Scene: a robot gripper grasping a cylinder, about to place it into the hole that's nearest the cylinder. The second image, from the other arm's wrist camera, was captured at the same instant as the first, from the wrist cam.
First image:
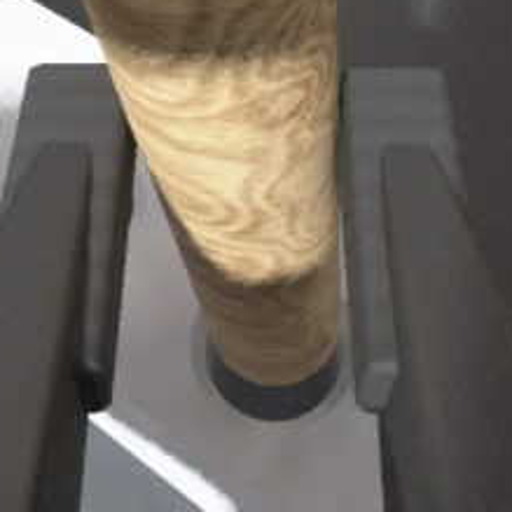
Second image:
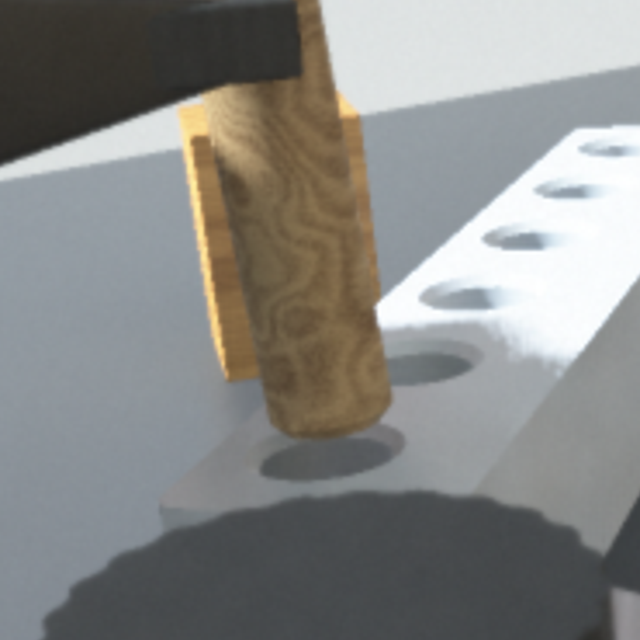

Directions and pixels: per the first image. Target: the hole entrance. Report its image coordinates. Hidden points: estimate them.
(274, 341)
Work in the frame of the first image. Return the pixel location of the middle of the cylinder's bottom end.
(276, 320)
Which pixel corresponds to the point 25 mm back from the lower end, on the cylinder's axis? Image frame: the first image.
(262, 248)
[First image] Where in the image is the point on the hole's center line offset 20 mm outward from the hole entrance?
(275, 281)
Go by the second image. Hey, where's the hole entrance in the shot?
(325, 449)
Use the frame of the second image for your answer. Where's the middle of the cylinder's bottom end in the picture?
(334, 424)
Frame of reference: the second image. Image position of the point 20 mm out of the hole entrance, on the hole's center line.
(306, 308)
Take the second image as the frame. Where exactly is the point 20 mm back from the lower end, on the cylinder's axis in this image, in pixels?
(306, 281)
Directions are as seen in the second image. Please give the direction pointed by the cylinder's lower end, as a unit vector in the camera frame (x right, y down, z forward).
[0.15, 0.93, 0.35]
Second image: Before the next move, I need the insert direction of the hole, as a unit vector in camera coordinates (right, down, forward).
[0.08, 0.91, 0.40]
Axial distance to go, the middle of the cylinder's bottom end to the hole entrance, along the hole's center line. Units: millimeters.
3.5 mm
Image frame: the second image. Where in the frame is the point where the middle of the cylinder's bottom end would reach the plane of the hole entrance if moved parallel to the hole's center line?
(337, 448)
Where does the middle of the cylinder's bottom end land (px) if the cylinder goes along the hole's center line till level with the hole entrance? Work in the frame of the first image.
(276, 329)
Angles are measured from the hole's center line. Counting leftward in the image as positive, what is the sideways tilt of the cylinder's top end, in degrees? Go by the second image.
3°
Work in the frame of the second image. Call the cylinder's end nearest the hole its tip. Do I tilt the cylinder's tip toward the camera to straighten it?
No.
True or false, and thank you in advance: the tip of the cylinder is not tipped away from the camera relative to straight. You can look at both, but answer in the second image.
True
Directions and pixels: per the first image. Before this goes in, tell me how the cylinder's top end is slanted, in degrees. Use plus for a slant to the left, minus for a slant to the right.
+4°
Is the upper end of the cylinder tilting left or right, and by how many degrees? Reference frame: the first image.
Left, 4 degrees
